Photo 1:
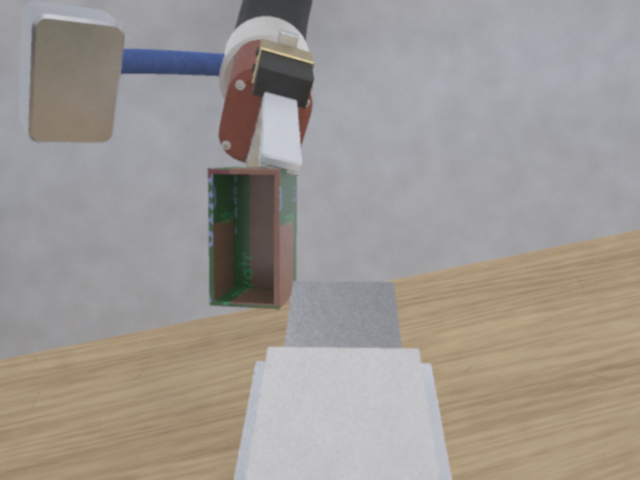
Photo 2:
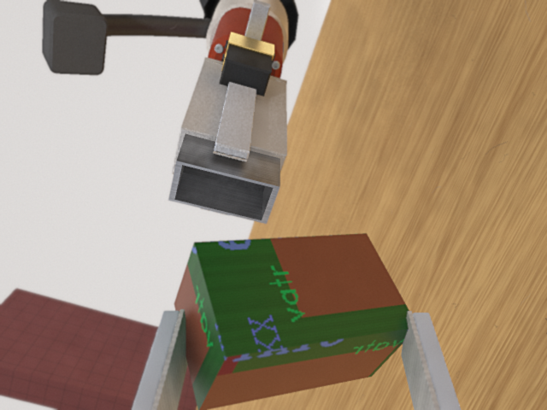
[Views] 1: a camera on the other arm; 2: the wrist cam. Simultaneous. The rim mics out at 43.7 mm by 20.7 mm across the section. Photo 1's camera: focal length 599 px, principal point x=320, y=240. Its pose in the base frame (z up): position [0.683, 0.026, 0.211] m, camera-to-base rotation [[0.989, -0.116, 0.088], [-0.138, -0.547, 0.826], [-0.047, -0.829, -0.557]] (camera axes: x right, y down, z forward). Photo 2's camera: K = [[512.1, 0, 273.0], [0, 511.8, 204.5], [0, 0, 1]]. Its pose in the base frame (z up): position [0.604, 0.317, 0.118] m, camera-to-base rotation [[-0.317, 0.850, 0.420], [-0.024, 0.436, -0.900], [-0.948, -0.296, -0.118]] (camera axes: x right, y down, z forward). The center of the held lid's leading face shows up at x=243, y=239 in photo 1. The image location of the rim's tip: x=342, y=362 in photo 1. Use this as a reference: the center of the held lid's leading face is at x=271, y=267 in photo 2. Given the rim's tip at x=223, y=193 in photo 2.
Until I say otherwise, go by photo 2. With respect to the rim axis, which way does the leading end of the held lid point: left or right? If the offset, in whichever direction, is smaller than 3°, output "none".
left
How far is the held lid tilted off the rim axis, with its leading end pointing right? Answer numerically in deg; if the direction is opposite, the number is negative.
-21
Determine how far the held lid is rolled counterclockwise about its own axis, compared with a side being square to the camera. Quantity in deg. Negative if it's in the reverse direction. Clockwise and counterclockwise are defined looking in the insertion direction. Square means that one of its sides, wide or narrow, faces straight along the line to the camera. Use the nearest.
-30
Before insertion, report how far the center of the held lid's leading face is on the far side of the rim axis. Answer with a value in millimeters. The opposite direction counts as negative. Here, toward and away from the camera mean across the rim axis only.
-32.0
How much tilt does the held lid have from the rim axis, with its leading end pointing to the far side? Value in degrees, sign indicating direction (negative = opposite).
-11
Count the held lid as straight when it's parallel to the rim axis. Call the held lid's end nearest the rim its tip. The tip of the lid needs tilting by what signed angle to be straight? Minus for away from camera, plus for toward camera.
-11°
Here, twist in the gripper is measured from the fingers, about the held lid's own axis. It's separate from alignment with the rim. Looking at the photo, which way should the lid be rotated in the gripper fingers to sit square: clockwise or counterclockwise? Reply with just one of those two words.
counterclockwise
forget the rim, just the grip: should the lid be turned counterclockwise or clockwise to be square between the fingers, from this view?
counterclockwise
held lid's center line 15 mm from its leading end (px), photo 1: x=255, y=233
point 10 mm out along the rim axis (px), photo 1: x=343, y=333
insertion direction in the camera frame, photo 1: [-0.04, 0.51, -0.86]
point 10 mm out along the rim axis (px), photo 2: x=221, y=207
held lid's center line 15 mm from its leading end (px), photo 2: x=290, y=315
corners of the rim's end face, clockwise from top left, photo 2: x=176, y=160, x=280, y=186, x=266, y=224, x=168, y=200
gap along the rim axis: 75.8 mm
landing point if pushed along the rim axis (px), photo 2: x=275, y=131
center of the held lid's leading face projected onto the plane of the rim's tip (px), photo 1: x=196, y=401
